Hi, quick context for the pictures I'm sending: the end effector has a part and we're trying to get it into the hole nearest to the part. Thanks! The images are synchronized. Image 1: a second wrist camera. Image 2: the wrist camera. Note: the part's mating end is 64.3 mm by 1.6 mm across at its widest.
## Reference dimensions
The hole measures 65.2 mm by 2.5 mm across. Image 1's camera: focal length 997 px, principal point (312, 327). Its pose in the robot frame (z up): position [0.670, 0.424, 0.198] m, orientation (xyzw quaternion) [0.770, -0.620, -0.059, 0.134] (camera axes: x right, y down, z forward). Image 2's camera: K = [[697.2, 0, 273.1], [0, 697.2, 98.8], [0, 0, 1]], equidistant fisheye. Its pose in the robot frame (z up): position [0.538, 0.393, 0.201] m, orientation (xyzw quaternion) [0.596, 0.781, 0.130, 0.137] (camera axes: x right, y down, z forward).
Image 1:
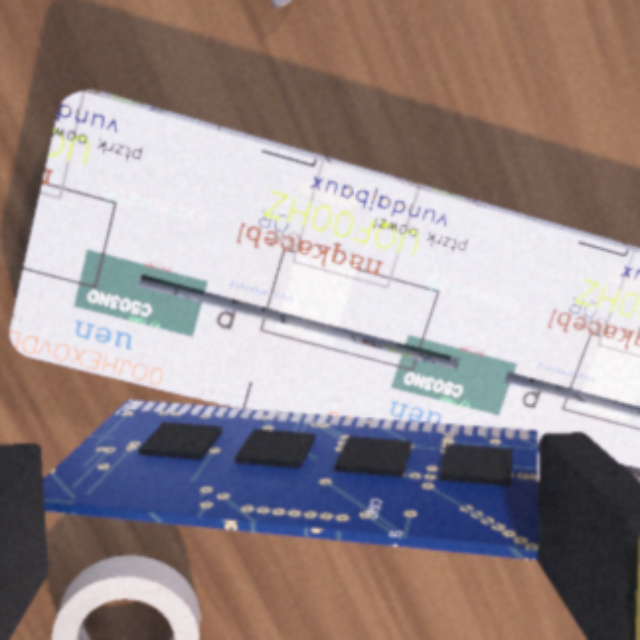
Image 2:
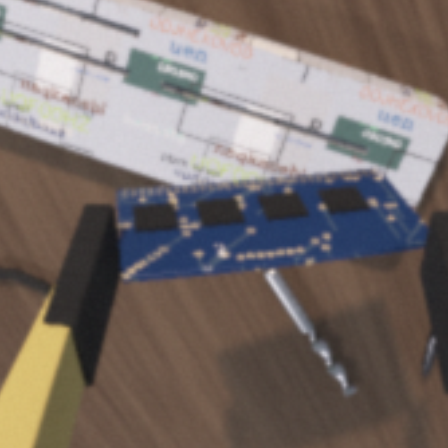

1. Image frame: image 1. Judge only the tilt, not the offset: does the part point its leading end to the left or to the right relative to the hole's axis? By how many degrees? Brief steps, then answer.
Leading end at (324, 418)
30 mm back along its center line: (276, 508)
If it were straight, that would be at (345, 506)
The difference has a component of 67.3 px to the left
At about 7.95 px/mm, that's 67.3 / 7.95 = 8.5 mm
Its back end leans asin(8.5 / 30) = 16° that way, so its leading end points to the right
So: right, 16 degrees
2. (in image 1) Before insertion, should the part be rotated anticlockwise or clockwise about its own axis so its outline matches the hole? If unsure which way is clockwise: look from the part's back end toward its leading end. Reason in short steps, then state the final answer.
Across its leading end, its midline runs from (135, 404) to (529, 433)
Matched to the hole, that would run from (139, 351) to (517, 488)
So it's rolled about 17° anticlockwise
So: clockwise
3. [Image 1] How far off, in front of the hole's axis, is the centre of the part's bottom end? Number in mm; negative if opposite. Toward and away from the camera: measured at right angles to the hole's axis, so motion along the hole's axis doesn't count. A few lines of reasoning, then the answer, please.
Image 1: leading end at (324, 418), hole at (302, 323)
Image 2: leading end at (251, 181), hole at (265, 118)
Let g be the gap along the axis, d the offset away from image 1's camera, and s the offset to the right in image 1
s ≈ -0.2 mm
In image 1 it looks 15.0 mm out along the axis: 0.28 g + 0.96 d = 15.0
In image 2 it looks 15.4 mm out along the axis: 0.4 g - 0.86 d + 0.32 s = 15.4
Solving: g = 44.4 mm, d = 2.7 mm
So: -2.7
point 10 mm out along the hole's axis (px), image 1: (306, 338)
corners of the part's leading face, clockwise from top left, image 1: (134, 399), (530, 428), (529, 438), (135, 409)
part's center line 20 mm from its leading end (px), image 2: (270, 224)
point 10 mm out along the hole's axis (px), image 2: (263, 132)
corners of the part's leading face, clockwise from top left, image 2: (121, 189), (374, 167), (373, 173), (121, 195)
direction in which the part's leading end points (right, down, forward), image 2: [-0.23, -0.35, 0.91]
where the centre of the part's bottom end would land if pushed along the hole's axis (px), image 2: (264, 111)
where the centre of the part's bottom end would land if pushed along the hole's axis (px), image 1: (304, 335)
